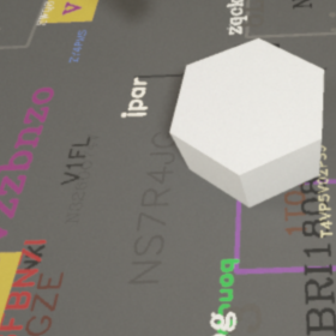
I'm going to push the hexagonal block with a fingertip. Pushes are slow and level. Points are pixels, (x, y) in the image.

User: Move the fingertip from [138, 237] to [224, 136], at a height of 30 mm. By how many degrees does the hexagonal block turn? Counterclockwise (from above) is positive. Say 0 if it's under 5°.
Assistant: 0
